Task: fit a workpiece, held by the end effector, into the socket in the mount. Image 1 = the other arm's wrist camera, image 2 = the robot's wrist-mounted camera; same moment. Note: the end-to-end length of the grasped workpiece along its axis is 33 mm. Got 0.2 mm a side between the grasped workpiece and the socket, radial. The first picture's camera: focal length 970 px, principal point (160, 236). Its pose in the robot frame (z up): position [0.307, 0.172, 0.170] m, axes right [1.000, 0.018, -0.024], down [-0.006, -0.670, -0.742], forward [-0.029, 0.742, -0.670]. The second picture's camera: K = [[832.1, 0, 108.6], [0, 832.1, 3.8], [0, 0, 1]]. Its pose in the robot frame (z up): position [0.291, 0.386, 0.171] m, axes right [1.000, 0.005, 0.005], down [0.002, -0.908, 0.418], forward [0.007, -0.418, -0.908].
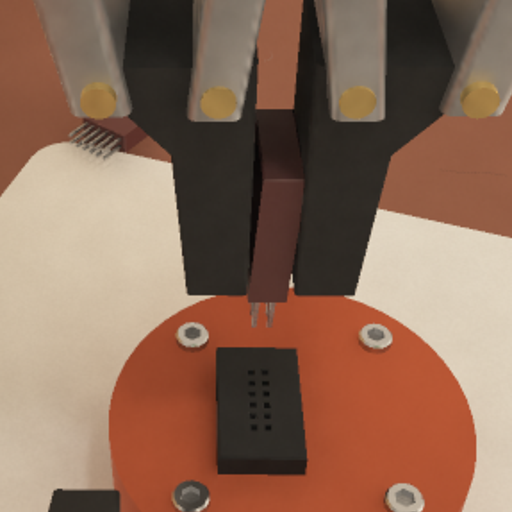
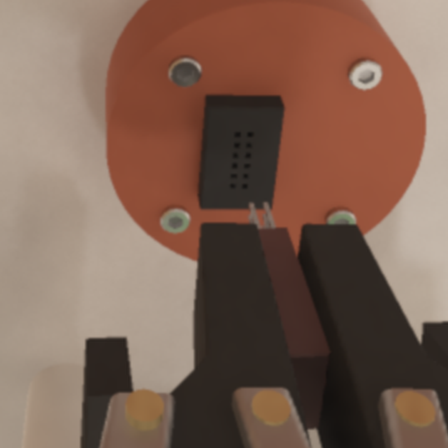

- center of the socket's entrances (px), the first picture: (259, 399)
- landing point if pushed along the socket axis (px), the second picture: (236, 152)
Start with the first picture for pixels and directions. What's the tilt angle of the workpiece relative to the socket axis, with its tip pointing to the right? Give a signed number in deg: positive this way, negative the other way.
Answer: -3
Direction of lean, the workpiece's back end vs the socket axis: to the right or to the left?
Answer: right
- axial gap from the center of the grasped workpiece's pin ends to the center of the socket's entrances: 24 mm
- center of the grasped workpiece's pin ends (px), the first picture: (258, 296)
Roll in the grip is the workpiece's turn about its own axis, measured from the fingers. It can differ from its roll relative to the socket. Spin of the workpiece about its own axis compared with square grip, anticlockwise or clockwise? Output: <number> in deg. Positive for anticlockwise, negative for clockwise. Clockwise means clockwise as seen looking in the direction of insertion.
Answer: 2
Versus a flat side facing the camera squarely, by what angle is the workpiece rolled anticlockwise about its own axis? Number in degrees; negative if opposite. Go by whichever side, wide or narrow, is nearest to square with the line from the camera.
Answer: 11
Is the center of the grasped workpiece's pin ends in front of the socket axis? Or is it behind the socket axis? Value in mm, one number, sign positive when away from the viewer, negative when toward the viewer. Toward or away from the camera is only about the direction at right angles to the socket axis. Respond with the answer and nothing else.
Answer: 2
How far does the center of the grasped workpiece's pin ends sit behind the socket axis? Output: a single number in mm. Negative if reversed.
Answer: 2
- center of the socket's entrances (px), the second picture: (241, 161)
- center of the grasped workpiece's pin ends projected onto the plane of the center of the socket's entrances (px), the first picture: (252, 390)
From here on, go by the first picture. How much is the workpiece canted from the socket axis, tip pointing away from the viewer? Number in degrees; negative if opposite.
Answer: 2
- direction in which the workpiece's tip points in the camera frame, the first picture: [-0.02, 0.71, 0.70]
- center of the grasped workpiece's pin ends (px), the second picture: (256, 232)
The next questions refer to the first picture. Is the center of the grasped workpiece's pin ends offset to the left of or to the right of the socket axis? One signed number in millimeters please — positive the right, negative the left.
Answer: -1
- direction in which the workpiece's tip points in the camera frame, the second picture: [-0.05, -0.46, 0.89]
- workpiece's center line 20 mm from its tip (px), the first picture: (270, 209)
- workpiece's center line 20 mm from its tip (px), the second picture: (282, 321)
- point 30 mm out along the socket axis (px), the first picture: (267, 282)
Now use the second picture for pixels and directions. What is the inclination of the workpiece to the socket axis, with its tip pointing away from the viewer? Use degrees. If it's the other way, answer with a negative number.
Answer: -3
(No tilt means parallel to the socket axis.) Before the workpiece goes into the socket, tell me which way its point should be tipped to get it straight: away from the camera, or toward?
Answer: Away
